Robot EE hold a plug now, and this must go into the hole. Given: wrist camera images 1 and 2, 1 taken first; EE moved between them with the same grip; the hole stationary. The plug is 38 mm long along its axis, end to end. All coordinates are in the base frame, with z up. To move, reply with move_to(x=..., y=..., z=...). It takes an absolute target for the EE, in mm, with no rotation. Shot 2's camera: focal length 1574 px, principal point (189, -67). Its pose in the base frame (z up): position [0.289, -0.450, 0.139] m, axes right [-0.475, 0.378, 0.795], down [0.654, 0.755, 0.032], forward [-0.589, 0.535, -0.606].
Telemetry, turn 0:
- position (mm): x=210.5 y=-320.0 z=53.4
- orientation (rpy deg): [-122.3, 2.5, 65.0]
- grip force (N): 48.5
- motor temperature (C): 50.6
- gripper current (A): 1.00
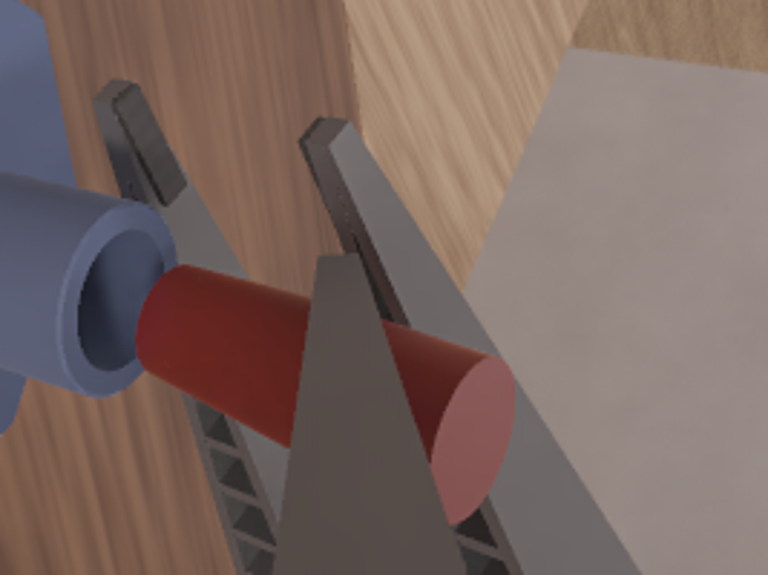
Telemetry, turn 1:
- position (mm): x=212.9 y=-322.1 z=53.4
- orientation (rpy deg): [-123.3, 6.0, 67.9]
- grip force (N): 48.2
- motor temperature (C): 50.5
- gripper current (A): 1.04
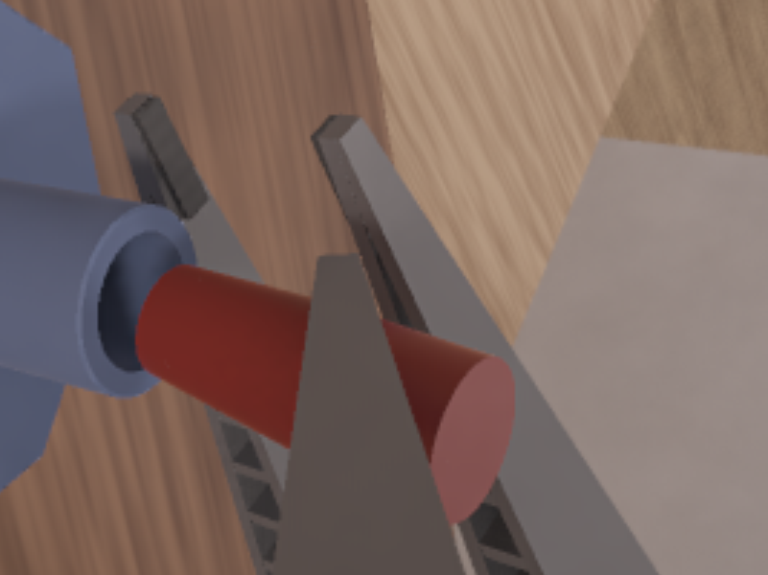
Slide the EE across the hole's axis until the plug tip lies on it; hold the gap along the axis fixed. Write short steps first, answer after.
Now at x=212.9 y=-322.1 z=53.4
Move by x=-1.0 y=-0.7 z=0.0
x: 212.9 - 1.0 = 211.9
y: -322.1 - 0.7 = -322.8
z: 53.4 + 0.0 = 53.4
Answer: move_to(x=211.9, y=-322.8, z=53.4)
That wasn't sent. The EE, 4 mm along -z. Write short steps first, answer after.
Now at x=212.9 y=-322.1 z=53.4
Move by x=0.0 y=0.0 z=-4.0
x: 212.9 + 0.0 = 212.9
y: -322.1 + 0.0 = -322.1
z: 53.4 - 4.0 = 49.4
Answer: move_to(x=212.9, y=-322.1, z=49.4)
